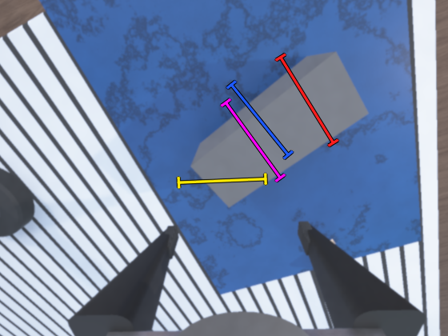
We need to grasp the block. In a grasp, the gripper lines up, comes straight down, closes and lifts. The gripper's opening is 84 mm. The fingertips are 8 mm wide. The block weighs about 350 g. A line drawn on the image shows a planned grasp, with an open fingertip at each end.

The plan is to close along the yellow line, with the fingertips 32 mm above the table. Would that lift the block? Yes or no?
No
